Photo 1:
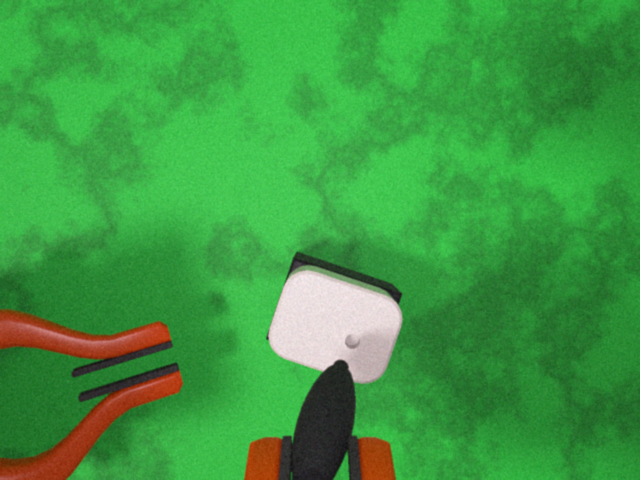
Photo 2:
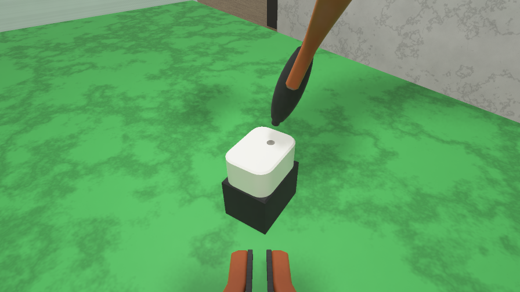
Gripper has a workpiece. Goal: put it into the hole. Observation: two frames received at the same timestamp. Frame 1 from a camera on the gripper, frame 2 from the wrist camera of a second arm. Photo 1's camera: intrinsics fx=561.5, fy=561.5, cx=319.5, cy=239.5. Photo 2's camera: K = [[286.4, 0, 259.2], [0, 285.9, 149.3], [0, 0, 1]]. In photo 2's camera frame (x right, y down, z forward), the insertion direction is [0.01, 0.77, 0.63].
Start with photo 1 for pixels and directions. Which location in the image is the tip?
(341, 366)
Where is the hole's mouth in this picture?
(352, 341)
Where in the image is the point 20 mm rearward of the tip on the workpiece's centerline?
(329, 409)
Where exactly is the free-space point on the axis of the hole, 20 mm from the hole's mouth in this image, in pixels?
(356, 358)
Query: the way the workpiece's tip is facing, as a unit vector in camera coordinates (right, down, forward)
[0.18, -0.34, 0.92]
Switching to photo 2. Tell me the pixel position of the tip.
(275, 123)
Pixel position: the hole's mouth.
(270, 142)
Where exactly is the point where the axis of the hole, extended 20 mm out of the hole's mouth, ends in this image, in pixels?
(271, 112)
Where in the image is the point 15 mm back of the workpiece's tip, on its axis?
(283, 103)
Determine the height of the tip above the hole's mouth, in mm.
16.6
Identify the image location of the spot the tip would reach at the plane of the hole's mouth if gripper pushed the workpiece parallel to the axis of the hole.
(274, 147)
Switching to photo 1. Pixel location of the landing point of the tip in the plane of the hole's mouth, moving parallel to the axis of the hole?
(339, 351)
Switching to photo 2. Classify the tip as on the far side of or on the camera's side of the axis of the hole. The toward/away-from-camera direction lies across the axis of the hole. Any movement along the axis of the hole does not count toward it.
Camera's side
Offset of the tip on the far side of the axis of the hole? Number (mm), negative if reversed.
-4.7
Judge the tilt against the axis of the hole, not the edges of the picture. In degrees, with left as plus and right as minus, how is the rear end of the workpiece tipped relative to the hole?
-14°
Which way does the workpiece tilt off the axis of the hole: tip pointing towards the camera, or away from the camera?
Away
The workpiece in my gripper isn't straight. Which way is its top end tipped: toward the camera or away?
Toward the camera.
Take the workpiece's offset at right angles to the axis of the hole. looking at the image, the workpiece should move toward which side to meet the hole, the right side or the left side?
the left side
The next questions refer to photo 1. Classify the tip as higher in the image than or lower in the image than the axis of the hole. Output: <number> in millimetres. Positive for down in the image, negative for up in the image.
3.1
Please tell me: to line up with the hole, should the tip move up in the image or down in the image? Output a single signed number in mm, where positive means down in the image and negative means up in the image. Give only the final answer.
-3.1
